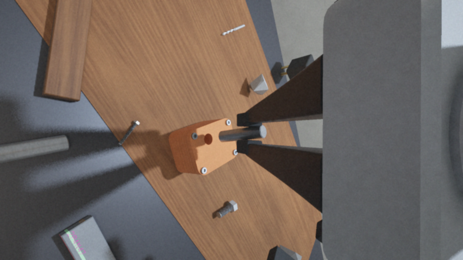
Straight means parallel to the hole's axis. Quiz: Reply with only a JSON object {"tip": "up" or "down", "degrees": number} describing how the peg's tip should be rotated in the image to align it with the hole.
{"tip": "up", "degrees": 3.4}
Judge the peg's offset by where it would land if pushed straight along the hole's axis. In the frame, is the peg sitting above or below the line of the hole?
Above
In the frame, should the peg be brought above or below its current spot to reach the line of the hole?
Below
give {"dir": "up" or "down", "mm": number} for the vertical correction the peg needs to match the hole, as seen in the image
{"dir": "down", "mm": 2}
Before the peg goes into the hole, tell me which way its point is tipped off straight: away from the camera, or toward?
Toward
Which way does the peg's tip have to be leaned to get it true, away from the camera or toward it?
Away
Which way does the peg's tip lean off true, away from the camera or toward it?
Toward
